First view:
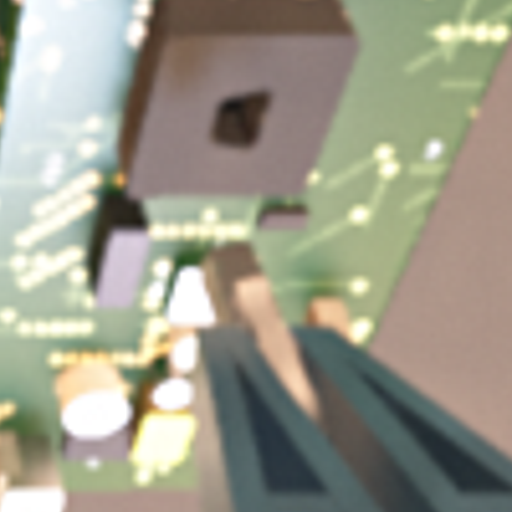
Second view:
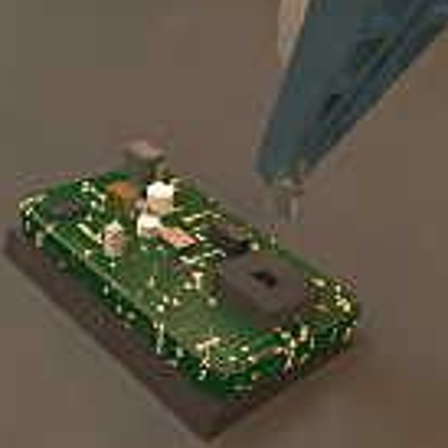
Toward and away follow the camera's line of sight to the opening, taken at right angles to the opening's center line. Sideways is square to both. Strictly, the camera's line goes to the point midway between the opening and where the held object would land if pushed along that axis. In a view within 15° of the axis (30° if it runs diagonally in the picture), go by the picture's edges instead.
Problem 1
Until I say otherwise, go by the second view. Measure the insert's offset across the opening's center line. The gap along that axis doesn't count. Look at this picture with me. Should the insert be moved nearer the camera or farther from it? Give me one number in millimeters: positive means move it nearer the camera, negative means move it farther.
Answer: +5.4 mm

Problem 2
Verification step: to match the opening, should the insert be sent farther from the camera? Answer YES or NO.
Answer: NO

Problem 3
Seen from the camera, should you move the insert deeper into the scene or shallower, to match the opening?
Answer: Shallower

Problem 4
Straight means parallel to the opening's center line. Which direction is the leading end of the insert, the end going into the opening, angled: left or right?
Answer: right

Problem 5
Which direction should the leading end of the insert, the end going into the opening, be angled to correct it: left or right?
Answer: left

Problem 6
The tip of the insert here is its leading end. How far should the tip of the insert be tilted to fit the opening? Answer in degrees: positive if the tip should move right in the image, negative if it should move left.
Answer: -6°

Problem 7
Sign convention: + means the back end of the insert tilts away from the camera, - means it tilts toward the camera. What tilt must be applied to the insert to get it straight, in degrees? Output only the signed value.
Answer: +2

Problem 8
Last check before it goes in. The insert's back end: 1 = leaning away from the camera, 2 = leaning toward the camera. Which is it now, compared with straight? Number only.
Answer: 2

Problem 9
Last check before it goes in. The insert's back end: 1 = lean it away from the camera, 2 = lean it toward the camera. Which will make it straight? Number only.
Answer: 1
